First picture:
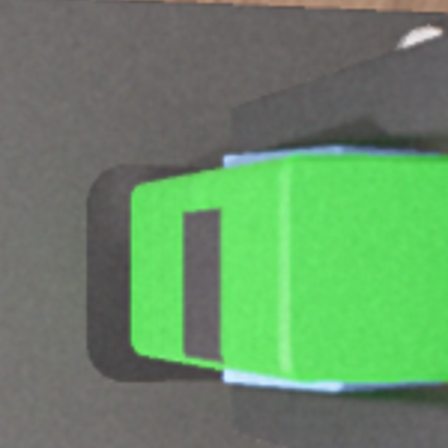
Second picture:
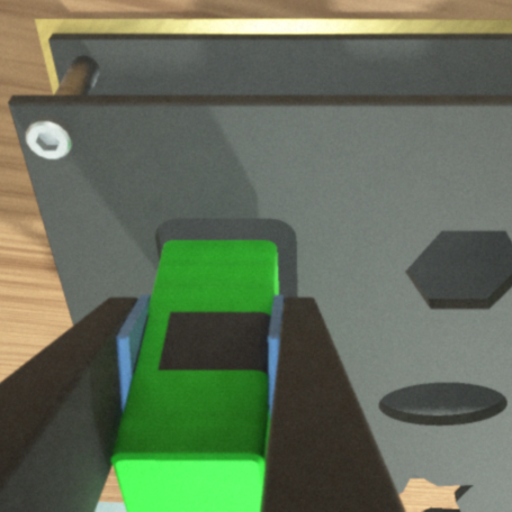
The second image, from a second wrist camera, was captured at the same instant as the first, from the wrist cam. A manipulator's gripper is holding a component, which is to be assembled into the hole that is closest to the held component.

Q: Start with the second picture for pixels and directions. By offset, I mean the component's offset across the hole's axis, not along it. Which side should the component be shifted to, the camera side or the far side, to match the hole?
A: The far side, 1.2 mm.
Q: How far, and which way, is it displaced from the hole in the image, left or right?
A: 0.7 mm left
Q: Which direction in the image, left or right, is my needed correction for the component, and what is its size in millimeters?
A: Right, 0.7 mm
